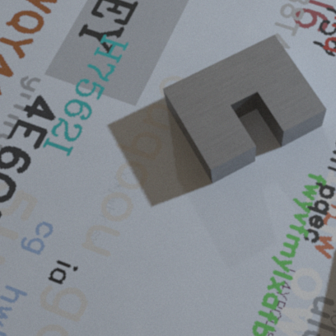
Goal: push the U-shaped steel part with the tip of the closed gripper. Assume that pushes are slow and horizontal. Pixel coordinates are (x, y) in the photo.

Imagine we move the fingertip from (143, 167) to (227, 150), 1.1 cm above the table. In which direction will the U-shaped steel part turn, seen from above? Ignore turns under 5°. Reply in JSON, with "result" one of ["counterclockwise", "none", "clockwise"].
{"result": "counterclockwise"}
